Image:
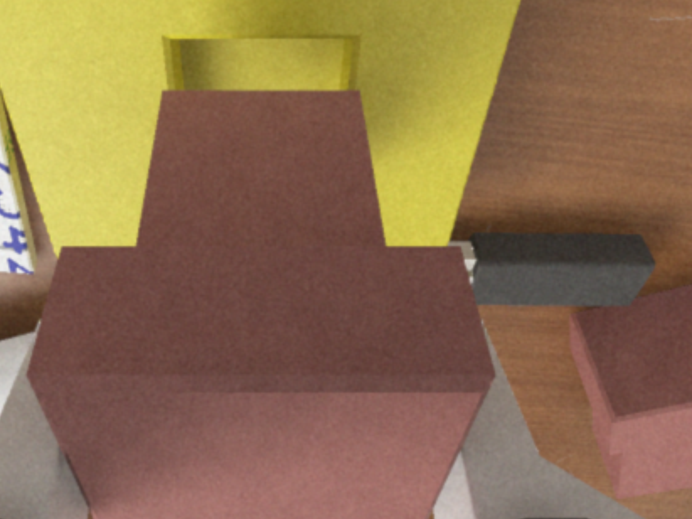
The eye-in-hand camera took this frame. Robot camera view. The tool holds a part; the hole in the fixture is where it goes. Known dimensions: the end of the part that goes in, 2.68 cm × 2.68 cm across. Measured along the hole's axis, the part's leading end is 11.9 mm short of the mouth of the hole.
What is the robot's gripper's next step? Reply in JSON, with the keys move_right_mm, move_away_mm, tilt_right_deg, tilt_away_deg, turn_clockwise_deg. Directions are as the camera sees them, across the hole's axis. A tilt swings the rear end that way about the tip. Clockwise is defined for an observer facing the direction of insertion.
{"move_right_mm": 0.0, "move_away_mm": -0.2, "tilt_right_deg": 0, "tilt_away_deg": 0, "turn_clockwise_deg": 0}
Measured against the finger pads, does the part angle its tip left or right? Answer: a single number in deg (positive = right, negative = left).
0
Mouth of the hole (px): [261, 130]
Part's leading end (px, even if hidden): [260, 173]
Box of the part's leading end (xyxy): [172, 94, 349, 238]
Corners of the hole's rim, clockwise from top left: [168, 41], [353, 42], [336, 201], [186, 201]
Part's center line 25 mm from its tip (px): [260, 287]
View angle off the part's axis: 33°
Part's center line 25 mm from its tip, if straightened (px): [260, 286]
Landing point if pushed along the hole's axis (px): [261, 131]
